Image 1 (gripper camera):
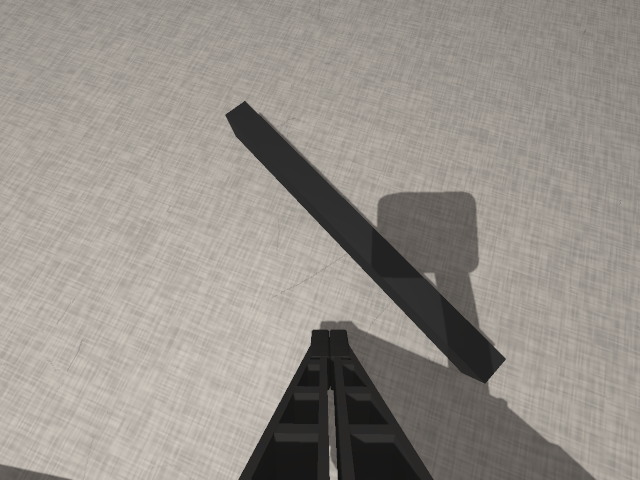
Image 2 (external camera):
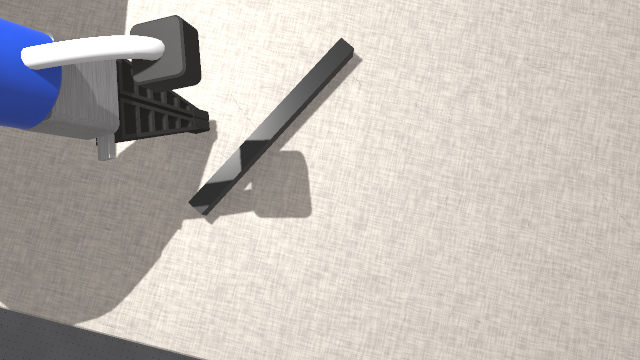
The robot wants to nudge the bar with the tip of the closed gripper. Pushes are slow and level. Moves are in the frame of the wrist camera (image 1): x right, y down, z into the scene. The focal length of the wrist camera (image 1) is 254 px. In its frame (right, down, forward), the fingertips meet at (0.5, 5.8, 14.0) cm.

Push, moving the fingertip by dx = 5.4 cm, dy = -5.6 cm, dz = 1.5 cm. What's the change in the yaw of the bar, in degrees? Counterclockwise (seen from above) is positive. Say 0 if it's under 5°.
22

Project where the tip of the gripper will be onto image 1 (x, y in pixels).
(416, 242)
